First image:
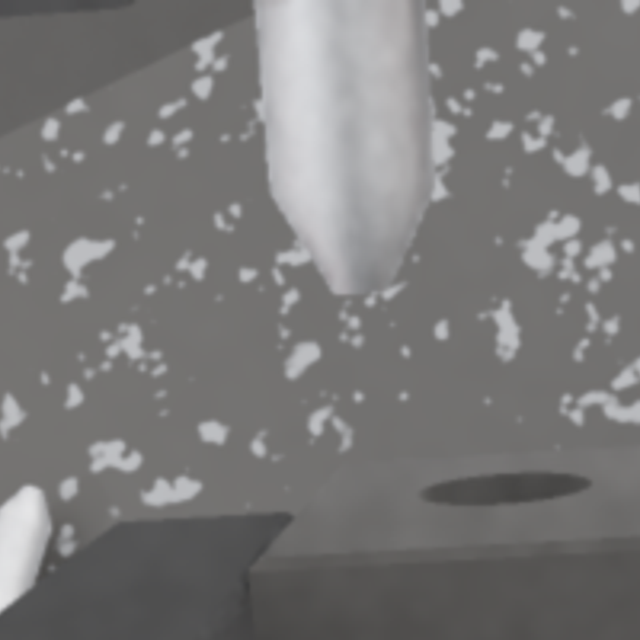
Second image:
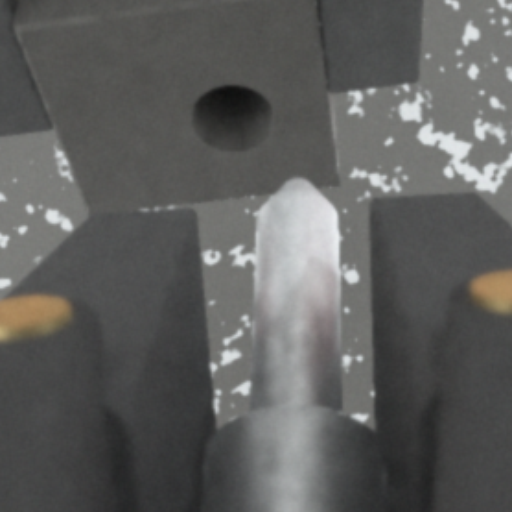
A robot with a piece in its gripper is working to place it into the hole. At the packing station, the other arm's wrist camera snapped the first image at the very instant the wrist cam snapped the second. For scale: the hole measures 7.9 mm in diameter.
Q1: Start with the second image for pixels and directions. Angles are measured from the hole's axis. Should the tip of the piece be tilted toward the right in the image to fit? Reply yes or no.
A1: no
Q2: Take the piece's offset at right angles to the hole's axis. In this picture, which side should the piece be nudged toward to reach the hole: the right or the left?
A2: It should be nudged toward the left.
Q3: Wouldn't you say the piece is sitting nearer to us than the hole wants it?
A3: No
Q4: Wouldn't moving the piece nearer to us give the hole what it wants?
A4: Yes
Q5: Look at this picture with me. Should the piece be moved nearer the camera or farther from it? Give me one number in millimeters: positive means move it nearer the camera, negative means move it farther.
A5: +0.6 mm
